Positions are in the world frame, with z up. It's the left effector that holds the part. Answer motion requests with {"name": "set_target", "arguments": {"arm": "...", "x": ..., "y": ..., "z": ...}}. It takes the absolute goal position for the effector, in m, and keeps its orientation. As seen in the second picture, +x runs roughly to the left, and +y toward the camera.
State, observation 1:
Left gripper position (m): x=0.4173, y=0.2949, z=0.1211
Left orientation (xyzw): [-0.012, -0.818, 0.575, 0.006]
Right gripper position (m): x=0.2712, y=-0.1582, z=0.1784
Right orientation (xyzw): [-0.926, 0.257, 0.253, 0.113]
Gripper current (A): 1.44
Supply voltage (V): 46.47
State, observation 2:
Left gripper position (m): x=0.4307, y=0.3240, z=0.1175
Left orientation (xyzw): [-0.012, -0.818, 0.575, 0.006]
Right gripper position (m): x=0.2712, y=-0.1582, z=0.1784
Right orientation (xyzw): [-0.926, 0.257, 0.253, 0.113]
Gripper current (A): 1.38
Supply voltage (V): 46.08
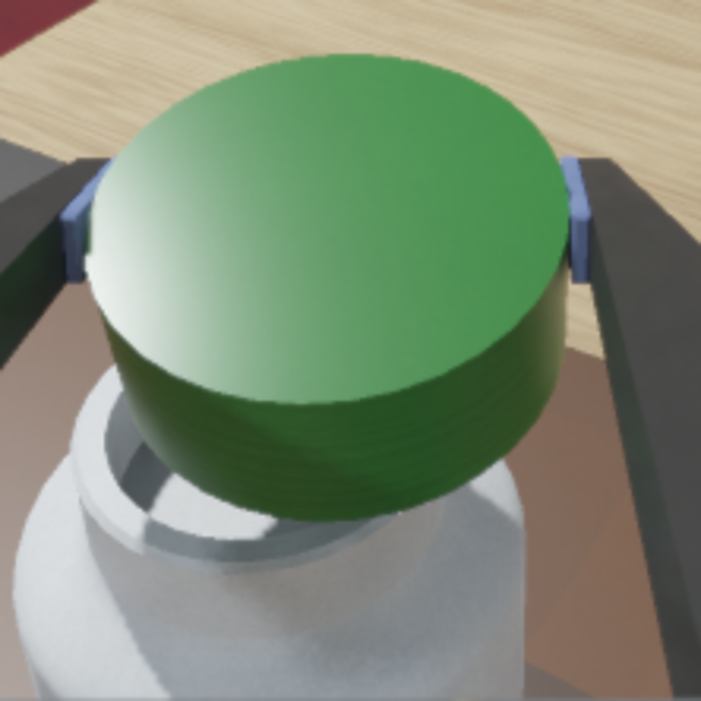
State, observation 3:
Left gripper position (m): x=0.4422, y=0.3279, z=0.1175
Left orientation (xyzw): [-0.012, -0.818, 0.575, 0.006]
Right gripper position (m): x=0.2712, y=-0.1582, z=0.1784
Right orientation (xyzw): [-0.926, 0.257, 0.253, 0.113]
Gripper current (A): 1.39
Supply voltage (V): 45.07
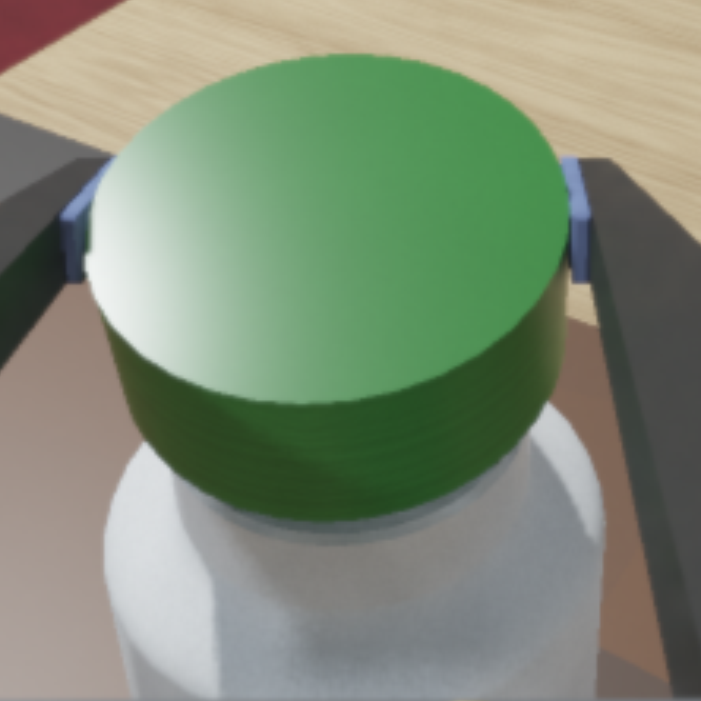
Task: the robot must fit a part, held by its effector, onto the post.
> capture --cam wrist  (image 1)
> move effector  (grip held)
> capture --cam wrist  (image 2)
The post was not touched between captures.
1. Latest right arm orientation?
[-0.926, 0.257, 0.253, 0.113]
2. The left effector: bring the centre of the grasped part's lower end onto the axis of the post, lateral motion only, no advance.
{"name": "set_target", "arguments": {"arm": "left", "x": 0.4429, "y": 0.3221, "z": 0.1175}}
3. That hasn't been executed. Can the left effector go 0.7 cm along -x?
{"name": "set_target", "arguments": {"arm": "left", "x": 0.4352, "y": 0.3279, "z": 0.1175}}
